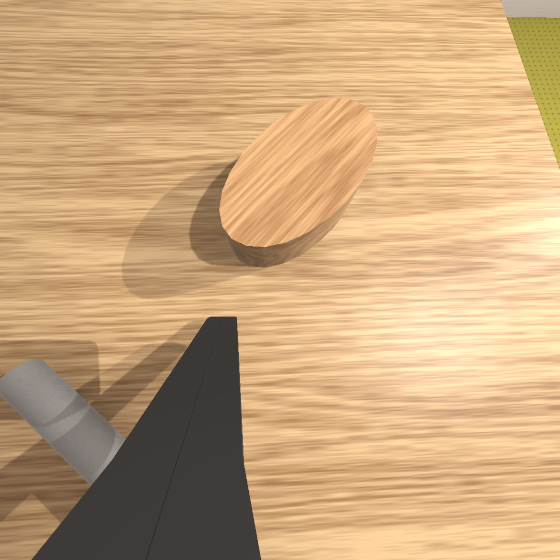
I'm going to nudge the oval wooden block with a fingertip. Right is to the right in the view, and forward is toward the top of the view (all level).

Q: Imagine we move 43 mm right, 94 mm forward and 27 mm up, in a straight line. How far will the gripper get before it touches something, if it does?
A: About 33 mm

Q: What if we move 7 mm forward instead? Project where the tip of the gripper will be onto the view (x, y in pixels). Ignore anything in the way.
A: [224, 306]
